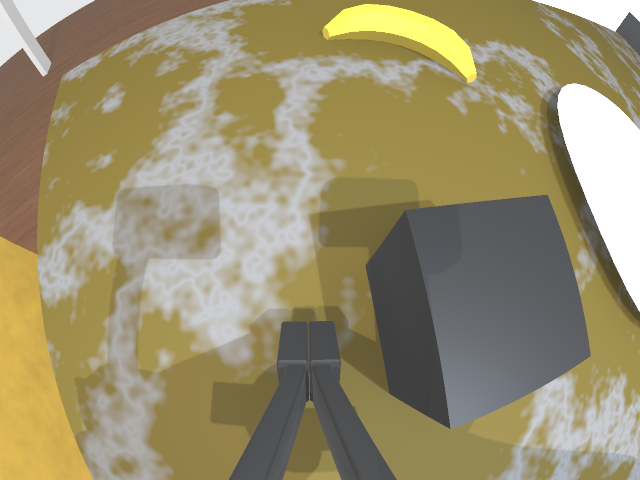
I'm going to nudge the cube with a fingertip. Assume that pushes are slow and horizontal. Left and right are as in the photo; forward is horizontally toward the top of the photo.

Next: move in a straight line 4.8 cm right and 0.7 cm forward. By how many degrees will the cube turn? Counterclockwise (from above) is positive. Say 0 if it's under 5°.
0
